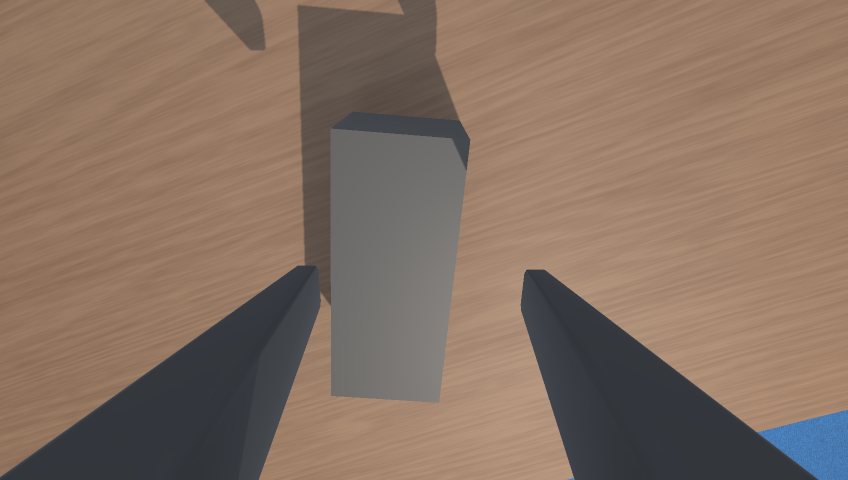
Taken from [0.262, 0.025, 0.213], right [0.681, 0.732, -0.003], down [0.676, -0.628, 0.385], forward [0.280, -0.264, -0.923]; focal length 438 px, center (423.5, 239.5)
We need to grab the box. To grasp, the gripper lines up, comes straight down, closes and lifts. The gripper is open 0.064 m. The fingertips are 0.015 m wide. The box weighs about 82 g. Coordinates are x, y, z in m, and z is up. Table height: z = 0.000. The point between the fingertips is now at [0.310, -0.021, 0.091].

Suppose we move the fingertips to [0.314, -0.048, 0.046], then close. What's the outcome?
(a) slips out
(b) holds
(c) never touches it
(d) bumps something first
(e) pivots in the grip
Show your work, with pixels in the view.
Open fingertips: [308, 278] and [457, 280]
Their height above the table: 0.046 m
Way in: clear.
The fingers overlap it by 0.006 m from their tips.
Width at the pads: 0.050 m
Once gripped, the pads press on it head-on.
Weight: about 82 g
Center of mass: [395, 257], 0.002 m horizontally from the middle of where it's gripped
The pads can hold that.
Answer: b

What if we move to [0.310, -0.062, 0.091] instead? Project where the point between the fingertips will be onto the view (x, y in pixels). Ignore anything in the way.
[334, 358]

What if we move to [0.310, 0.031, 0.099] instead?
[562, 184]
